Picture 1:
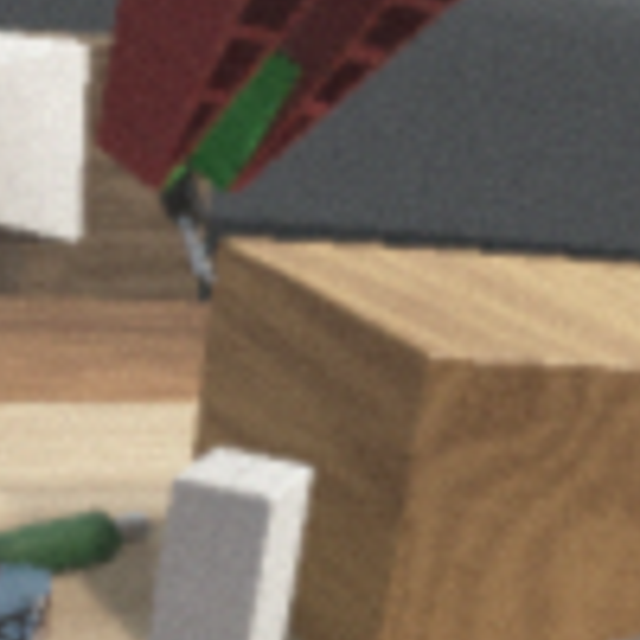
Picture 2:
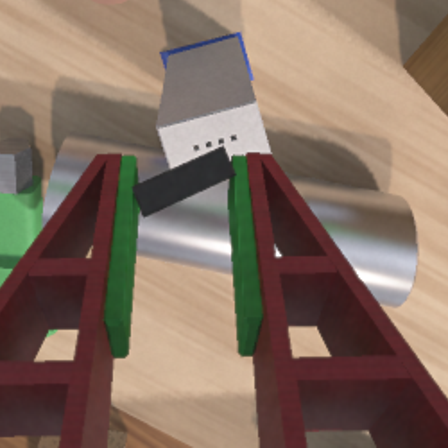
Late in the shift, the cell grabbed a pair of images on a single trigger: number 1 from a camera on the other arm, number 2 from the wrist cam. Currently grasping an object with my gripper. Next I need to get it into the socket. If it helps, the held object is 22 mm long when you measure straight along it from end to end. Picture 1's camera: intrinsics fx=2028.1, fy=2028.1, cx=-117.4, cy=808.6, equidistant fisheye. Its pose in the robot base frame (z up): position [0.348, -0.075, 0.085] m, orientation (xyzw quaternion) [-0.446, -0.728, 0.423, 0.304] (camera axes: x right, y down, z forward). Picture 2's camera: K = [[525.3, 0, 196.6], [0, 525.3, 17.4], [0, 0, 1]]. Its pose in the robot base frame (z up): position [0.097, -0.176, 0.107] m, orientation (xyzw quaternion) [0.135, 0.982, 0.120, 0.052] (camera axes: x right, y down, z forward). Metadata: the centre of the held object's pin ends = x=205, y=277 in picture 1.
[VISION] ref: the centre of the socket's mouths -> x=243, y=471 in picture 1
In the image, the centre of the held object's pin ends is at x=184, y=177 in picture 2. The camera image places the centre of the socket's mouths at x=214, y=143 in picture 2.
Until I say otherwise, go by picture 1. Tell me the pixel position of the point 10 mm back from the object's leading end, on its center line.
x=181, y=199

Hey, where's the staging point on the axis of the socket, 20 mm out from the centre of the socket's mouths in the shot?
x=267, y=312

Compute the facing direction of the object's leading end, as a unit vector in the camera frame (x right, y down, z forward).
[0.27, 0.96, 0.05]

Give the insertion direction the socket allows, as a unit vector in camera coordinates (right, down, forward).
[-0.10, 0.91, 0.40]

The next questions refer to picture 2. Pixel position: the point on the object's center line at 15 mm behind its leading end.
x=184, y=179

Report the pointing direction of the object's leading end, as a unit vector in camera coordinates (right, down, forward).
[-0.02, 0.28, 0.96]

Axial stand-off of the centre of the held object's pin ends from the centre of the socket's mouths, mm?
23 mm

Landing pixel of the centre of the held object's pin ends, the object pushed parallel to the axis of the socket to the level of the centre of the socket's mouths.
x=186, y=114

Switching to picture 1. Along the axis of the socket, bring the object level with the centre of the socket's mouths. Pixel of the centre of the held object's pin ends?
x=179, y=464

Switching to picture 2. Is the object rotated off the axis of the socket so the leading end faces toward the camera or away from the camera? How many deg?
29° away

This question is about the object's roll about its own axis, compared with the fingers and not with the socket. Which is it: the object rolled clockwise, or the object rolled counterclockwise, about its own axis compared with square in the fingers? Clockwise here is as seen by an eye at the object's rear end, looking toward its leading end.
Counterclockwise

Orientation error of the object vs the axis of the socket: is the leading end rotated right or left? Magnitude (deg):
2° left

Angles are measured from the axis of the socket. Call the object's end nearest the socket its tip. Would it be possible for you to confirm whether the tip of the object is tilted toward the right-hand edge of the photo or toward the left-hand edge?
It is tilted toward the left-hand edge.

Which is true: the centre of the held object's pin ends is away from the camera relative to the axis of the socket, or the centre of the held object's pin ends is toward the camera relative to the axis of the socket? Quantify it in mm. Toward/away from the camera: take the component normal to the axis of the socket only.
6 mm toward
